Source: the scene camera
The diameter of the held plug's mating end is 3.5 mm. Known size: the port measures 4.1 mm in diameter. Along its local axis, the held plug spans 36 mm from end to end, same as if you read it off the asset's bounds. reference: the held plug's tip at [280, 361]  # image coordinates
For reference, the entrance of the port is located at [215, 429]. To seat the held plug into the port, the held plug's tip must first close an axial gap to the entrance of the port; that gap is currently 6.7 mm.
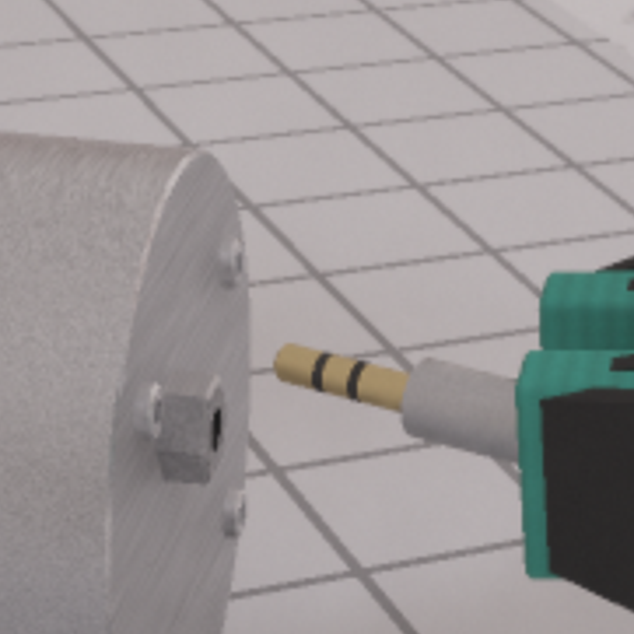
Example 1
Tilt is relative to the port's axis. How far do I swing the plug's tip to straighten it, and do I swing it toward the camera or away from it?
18.8°, toward the camera
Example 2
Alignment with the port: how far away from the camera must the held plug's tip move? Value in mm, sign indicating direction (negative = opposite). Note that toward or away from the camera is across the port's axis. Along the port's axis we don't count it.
7
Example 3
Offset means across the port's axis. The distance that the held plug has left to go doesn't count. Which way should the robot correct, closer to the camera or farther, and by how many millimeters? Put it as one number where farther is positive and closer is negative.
+7 mm
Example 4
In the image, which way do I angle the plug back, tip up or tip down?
Tip down
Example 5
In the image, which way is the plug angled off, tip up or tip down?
Tip up
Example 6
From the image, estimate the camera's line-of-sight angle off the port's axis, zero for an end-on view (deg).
78.5
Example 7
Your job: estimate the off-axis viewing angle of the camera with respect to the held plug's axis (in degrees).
61.2
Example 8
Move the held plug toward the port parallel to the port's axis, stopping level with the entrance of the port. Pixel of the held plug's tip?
[205, 353]
